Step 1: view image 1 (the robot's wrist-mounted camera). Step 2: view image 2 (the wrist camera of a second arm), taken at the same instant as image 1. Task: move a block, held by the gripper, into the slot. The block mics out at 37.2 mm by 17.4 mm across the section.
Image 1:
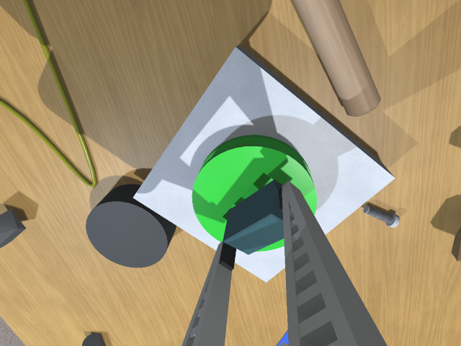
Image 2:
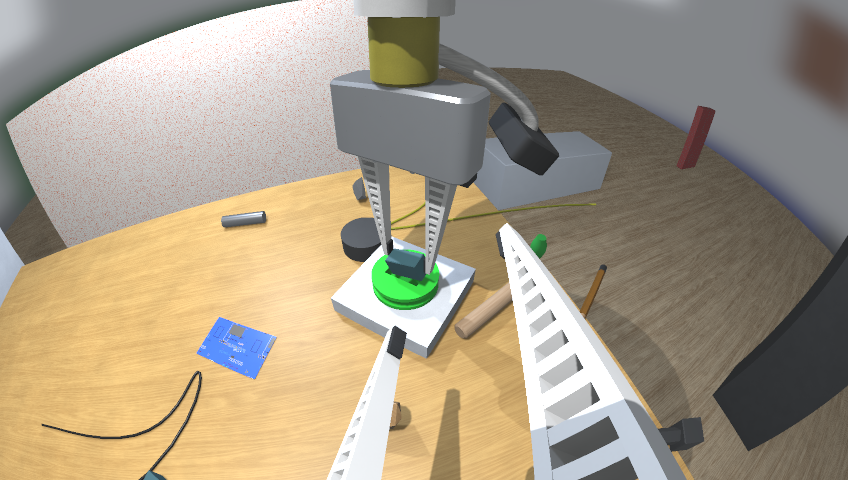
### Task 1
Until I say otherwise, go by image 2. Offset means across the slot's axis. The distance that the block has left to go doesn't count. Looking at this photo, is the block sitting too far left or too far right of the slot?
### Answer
It's sitting too far right.
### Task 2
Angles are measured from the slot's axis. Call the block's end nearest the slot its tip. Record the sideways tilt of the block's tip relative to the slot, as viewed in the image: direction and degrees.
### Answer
Right, 20°
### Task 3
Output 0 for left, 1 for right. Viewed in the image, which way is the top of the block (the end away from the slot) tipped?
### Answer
0
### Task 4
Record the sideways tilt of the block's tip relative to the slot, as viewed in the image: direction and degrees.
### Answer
Right, 20°
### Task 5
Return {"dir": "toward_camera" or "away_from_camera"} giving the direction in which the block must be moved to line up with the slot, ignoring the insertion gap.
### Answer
{"dir": "away_from_camera"}
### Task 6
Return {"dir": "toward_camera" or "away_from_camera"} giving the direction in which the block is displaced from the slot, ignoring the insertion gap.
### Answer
{"dir": "toward_camera"}
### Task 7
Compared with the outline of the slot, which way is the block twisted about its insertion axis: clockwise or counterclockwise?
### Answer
It's twisted clockwise.
